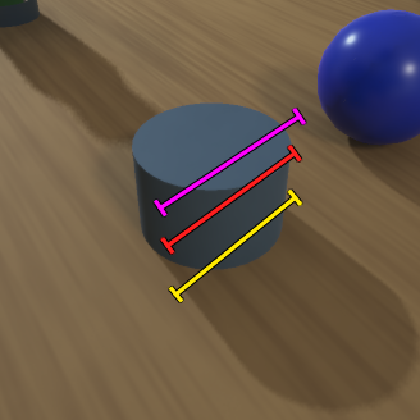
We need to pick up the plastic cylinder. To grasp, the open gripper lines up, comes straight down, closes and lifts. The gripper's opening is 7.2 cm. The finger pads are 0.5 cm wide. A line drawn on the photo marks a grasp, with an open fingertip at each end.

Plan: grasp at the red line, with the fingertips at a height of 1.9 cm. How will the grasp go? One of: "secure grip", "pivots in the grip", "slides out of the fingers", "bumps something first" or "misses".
secure grip
